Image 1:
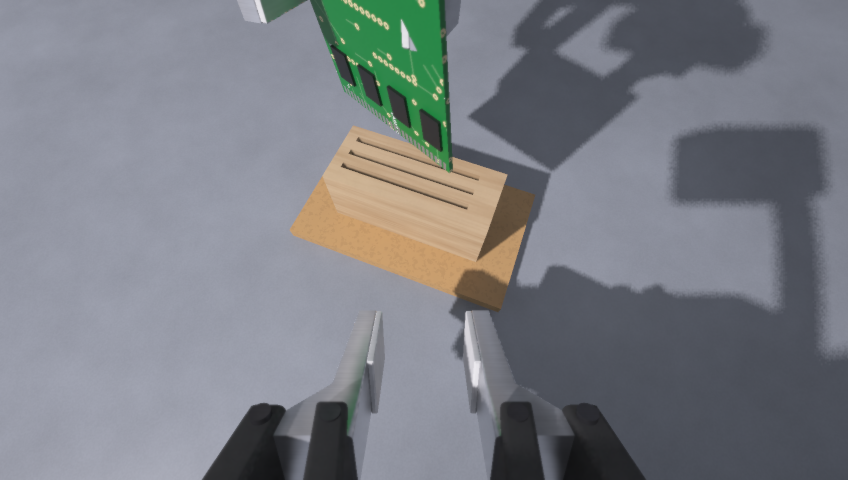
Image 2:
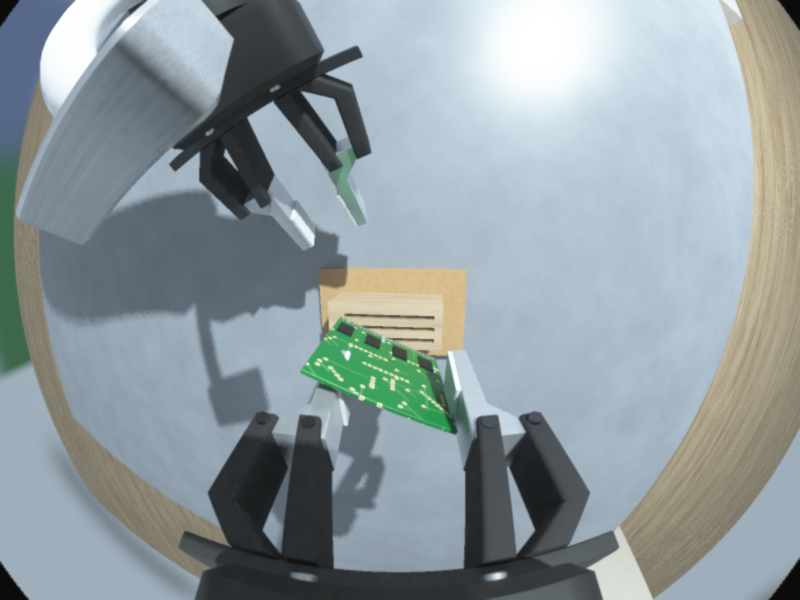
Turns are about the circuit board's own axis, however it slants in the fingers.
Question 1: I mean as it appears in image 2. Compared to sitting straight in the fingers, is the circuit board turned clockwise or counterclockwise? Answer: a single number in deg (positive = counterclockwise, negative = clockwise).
-25
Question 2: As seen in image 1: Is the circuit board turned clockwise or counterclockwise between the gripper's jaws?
Clockwise
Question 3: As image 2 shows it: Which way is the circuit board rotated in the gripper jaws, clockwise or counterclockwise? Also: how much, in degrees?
Clockwise, 25 degrees
